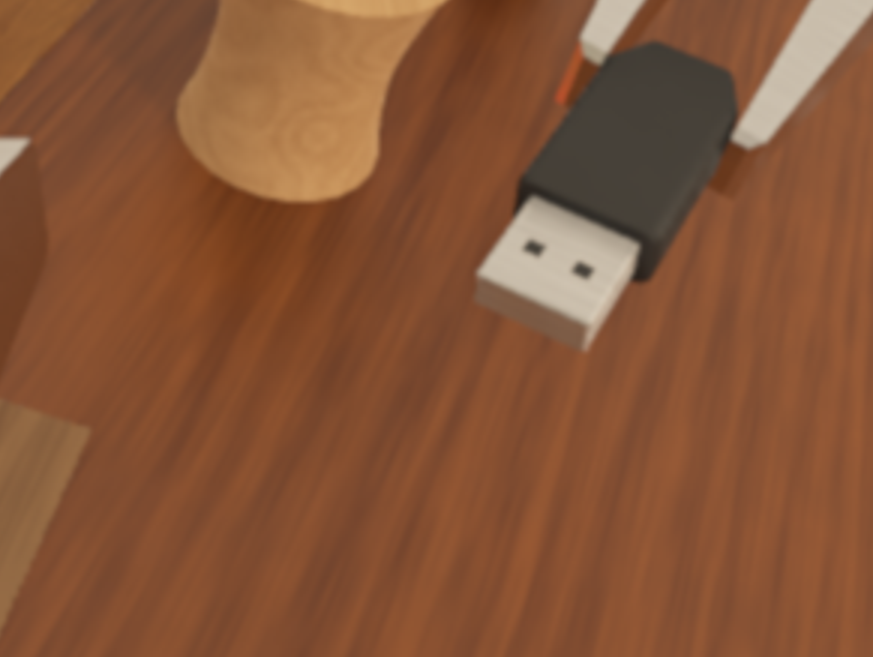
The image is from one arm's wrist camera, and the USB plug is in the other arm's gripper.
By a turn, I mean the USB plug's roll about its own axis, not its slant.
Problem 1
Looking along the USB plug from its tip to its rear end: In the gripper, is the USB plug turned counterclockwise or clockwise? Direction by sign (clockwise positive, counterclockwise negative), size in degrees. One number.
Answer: -9

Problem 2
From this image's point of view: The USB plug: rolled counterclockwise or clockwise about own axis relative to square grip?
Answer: Counterclockwise

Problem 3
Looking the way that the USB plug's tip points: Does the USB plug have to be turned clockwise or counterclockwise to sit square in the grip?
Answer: Counterclockwise

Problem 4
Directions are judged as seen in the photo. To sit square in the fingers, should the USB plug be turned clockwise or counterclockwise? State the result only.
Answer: Clockwise
